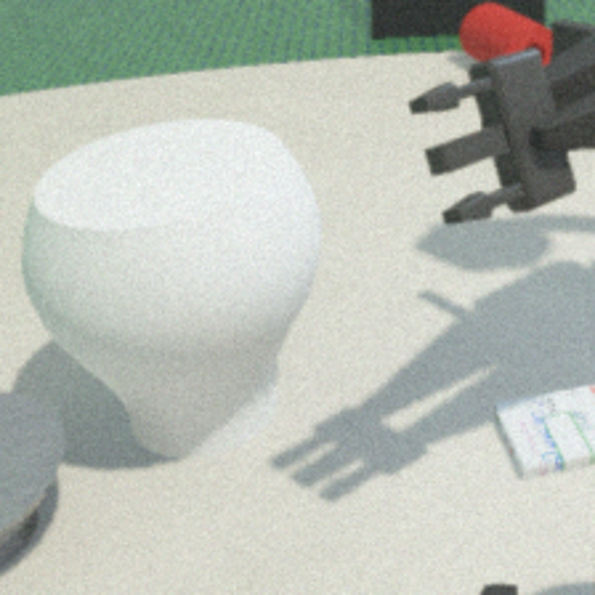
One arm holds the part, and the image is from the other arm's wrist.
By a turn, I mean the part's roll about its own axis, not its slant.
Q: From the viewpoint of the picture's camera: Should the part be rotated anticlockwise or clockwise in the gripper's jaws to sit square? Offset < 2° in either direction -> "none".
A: clockwise

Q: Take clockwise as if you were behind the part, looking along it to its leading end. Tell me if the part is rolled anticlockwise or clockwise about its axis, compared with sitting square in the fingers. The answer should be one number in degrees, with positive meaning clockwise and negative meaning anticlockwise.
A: 21

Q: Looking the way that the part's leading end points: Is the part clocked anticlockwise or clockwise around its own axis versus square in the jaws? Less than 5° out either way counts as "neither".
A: clockwise

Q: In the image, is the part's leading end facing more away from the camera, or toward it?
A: toward

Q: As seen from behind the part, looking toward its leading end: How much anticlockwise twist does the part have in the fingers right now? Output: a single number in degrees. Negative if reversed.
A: -21
